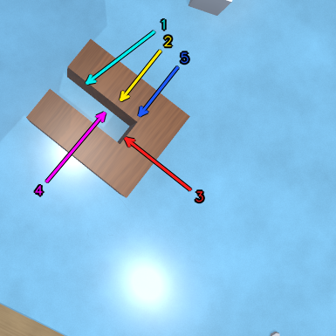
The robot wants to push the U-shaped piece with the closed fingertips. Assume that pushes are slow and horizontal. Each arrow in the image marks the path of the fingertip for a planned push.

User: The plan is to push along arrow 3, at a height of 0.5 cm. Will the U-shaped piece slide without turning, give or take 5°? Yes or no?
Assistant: Yes
